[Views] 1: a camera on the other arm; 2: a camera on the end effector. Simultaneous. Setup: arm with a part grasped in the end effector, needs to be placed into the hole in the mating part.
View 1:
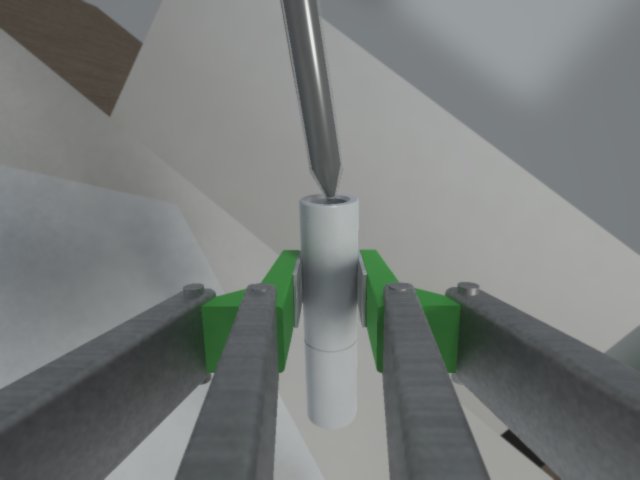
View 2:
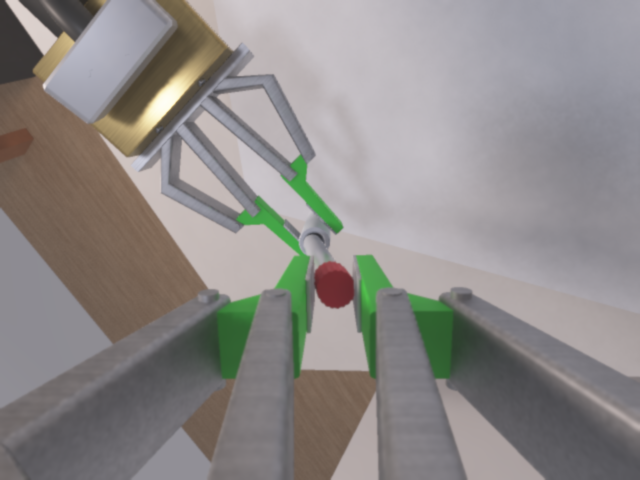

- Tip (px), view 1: (331, 199)
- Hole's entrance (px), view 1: (328, 199)
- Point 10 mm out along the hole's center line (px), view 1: (328, 165)
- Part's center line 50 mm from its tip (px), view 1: (301, 13)
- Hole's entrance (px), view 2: (314, 242)
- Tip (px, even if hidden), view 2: (311, 241)
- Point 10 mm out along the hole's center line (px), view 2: (313, 246)
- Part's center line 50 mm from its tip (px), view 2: (319, 257)
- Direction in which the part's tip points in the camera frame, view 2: [-0.10, -0.14, 0.98]
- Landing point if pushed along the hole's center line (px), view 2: (311, 241)
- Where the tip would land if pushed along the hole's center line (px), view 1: (331, 200)
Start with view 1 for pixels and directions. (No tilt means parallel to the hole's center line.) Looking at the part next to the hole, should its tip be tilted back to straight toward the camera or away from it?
Its tip should be tilted back away from the camera.
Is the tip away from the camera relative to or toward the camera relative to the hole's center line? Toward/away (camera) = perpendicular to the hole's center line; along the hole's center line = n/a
Toward
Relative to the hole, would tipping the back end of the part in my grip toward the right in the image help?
Yes
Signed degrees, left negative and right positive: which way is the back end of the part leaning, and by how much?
-8°
